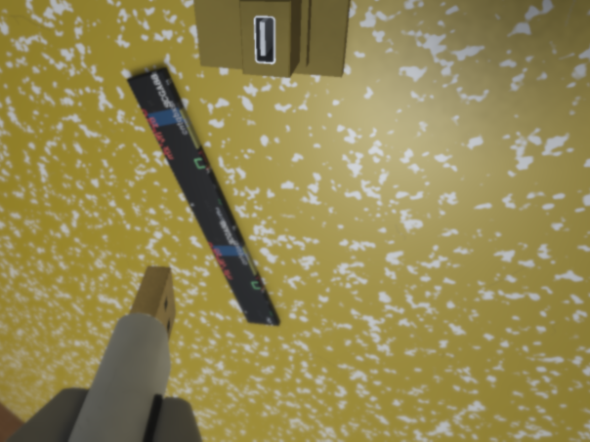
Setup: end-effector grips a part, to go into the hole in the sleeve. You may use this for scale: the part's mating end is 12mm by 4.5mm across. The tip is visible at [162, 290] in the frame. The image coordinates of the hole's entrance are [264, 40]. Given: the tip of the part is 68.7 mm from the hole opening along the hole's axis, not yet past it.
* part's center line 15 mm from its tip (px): [139, 361]
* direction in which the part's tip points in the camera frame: [0.12, -0.45, 0.88]
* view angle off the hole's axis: 25°
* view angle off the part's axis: 47°
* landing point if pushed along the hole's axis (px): [267, 115]
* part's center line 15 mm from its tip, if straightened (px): [117, 363]

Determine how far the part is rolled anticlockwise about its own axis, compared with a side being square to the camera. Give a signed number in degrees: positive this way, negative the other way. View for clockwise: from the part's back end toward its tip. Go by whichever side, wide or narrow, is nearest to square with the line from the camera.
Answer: +18

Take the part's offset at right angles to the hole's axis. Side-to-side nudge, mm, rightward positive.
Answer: -2.5 mm

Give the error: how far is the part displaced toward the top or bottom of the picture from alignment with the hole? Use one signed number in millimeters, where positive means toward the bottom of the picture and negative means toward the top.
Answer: +23.7 mm

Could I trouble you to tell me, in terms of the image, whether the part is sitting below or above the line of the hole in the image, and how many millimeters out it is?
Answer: Below, 23.7 mm

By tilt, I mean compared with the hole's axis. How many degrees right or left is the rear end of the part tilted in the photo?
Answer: 15° right.

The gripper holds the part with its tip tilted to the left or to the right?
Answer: The tip is tilted to the left.

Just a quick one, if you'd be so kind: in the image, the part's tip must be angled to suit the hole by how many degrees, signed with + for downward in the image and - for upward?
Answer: -9°

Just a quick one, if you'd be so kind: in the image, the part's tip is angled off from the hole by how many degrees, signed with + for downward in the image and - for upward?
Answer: +9°
